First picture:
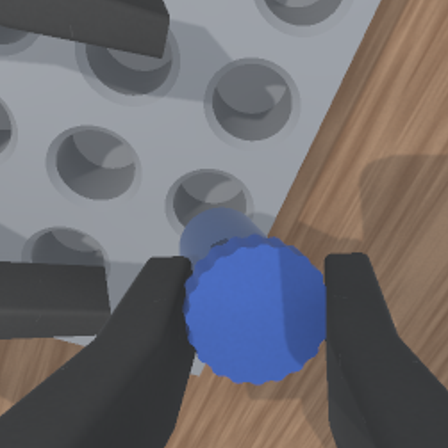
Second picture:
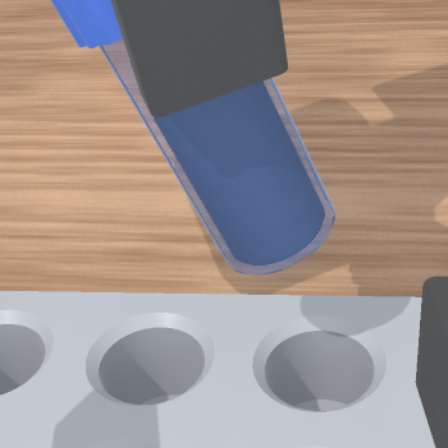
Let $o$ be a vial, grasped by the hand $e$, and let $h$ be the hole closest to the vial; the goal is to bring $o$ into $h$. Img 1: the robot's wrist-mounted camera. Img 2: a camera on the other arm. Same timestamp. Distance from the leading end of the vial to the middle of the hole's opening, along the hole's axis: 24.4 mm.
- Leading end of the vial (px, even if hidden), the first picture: [220, 247]
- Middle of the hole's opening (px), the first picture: [209, 209]
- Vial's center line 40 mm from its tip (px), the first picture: [253, 304]
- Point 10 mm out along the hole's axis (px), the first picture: [208, 229]
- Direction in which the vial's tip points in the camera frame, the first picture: [-0.25, -0.26, 0.93]
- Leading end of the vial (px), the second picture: [282, 239]
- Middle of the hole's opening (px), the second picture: [318, 361]
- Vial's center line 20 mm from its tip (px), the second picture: [222, 127]
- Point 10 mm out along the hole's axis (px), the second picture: [317, 317]
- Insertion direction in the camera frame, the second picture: [0.08, 0.74, 0.67]
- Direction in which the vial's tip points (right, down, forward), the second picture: [0.42, 0.72, 0.55]
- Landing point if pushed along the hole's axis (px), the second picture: [290, 353]
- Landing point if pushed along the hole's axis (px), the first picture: [223, 195]
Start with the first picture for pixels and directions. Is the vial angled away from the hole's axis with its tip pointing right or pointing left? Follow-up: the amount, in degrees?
Left, 8°
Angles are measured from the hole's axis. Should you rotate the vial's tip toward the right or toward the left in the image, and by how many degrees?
Toward the right, 8°
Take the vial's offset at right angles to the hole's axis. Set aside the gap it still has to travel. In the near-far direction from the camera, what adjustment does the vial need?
Move it farther from the camera.
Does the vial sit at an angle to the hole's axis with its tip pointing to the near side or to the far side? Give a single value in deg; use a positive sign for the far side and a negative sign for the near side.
20
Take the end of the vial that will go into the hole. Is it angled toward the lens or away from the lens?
Away from the lens
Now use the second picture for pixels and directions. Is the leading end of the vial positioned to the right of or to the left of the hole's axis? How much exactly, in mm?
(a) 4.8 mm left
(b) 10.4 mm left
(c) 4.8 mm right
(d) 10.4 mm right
a
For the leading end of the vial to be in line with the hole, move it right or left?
Right
